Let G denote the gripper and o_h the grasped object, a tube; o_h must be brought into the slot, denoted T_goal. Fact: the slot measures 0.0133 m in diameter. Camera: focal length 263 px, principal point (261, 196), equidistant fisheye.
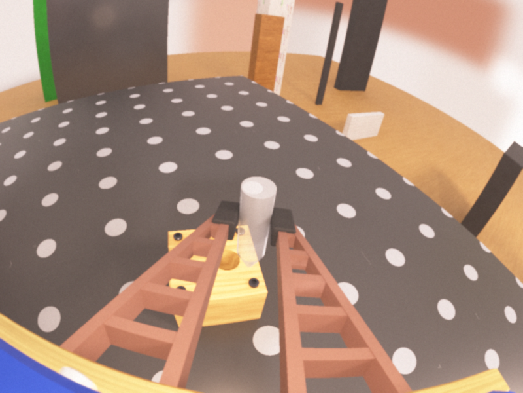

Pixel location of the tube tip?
(248, 264)
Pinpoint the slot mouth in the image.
(226, 259)
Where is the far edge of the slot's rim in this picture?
(228, 249)
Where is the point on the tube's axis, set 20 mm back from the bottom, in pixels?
(252, 237)
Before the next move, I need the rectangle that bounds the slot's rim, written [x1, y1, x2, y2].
[213, 249, 239, 270]
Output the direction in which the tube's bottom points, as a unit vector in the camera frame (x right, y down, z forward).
[-0.11, 0.76, 0.64]
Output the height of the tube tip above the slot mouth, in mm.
5.2
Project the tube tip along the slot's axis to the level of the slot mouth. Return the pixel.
(248, 270)
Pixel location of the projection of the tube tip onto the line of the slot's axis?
(227, 253)
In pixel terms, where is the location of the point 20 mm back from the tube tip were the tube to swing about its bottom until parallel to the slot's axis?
(252, 237)
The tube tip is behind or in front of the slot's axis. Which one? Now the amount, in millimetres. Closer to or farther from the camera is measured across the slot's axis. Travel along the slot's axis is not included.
5.6 mm in front
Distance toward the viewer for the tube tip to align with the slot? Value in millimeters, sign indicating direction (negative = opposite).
-5.6
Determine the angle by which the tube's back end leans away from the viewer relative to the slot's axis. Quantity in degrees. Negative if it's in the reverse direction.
0
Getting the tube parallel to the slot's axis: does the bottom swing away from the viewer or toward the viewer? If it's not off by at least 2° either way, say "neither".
neither
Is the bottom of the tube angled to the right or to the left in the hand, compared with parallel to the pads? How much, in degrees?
0°
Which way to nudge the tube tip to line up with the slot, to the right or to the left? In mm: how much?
11.1 mm left
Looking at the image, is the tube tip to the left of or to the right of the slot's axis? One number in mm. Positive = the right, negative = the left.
11.1
